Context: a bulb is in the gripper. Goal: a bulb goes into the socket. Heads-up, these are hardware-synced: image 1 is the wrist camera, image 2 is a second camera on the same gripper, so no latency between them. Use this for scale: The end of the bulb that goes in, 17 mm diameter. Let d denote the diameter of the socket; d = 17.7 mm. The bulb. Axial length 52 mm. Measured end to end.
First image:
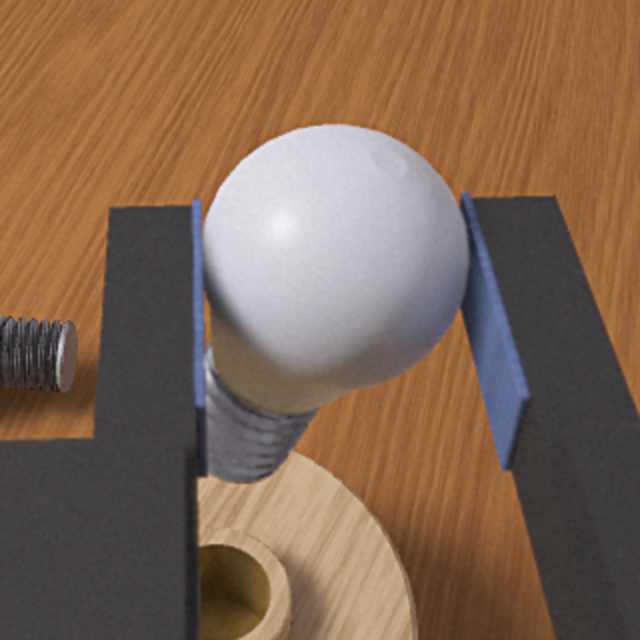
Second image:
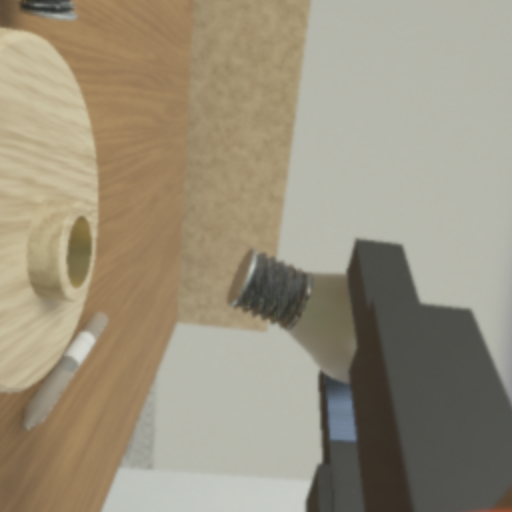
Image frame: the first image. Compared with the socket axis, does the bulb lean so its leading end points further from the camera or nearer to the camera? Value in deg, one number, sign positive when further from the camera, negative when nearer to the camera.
1
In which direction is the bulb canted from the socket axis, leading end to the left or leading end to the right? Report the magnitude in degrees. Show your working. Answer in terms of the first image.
Leading end at (228, 435)
50 mm back along its center line: (381, 174)
If it were straight, that would be at (226, 150)
The difference has a component of 155.7 px to the right
At about 9.05 px/mm, that's 155.7 / 9.05 = 17.2 mm
Its tail end leans asin(17.2 / 50) = 20° that way, so its leading end points to the left
Answer: 20° left
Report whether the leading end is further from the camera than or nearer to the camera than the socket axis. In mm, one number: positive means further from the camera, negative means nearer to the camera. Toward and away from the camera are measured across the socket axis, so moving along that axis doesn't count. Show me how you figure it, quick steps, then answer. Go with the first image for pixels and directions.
The first image: leading end at (228, 435), socket at (215, 591)
The second image: leading end at (239, 276), socket at (80, 252)
Let g be the gap along the axis, d the offset away from the first image's camera, and s the offset to the right in the first image
s ≈ 2.3 mm
In the first image it looks 20.6 mm out along the axis: 0.51 g + 0.86 d - 0.01 s = 20.6
In the second image it looks 37.5 mm out along the axis: 0.95 g + 0.25 d + 0.18 s = 37.5
Solving: g = 38.8 mm, d = 1.0 mm
Answer: 1.0
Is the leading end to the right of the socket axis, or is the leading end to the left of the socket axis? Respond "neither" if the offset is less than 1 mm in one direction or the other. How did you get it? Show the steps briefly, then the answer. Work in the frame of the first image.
Leading end at (228, 435), socket at (215, 591)
Gap along the axis ≈ 38.7 mm
Pushed straight in, it lands at (230, 586)
Its miss has a component of 14.5 px to the right
Scale that way ≈ 6.22 px/mm
Offset = 14.5 / 6.22 = 2.3 mm
Answer: right
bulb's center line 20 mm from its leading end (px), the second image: (307, 305)
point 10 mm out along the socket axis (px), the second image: (122, 257)
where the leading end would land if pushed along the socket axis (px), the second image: (82, 258)
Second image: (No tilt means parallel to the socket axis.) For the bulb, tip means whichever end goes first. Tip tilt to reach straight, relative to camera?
11° away from the camera.
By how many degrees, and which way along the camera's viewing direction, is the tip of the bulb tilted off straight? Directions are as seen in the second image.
11° toward the camera
